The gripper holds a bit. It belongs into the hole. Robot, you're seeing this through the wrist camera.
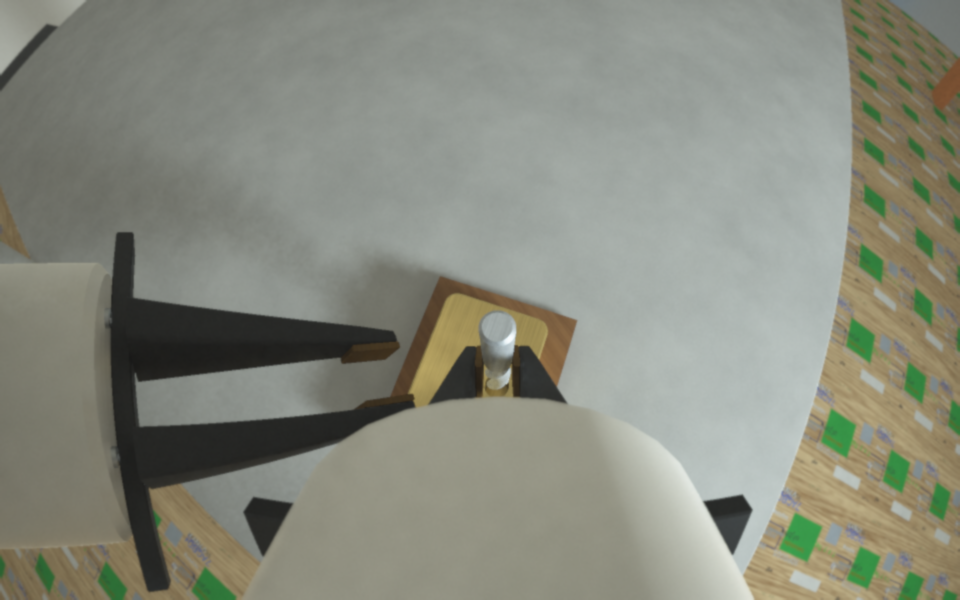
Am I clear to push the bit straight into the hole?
Yes. It's lined up and straight, so guide it straight in.
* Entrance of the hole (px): x=496, y=385
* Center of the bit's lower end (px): x=497, y=382
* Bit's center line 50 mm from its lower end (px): x=497, y=356
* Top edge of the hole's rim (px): x=496, y=374
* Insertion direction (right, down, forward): [0.04, 0.35, 0.94]
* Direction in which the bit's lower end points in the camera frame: [0.04, 0.35, 0.94]
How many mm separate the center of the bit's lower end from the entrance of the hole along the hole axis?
Hard to tell from nearly end-on: about 0 to 20 mm. A side view would settle it.
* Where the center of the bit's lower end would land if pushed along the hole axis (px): x=497, y=386
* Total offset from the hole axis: 0.6 mm
